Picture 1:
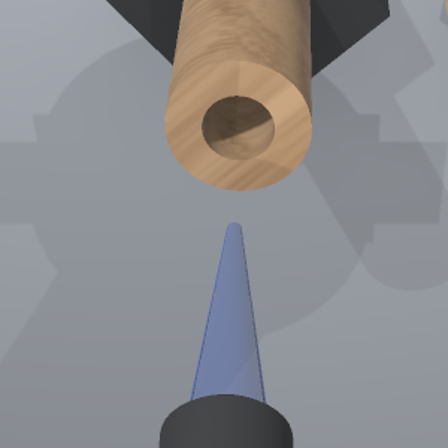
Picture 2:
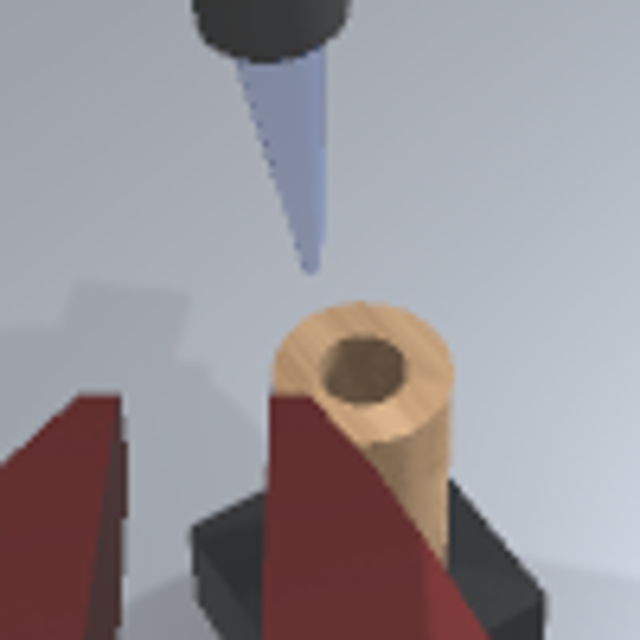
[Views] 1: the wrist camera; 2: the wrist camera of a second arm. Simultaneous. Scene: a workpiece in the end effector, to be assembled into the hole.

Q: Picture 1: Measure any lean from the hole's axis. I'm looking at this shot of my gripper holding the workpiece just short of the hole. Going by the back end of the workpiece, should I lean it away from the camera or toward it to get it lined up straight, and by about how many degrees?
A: Toward the camera, 4°

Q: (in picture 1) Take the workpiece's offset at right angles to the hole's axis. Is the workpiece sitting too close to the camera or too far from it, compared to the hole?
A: Too far

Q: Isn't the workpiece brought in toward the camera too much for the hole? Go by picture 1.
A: No

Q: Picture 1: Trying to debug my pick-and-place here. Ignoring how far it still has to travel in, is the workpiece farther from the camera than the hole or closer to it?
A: Farther
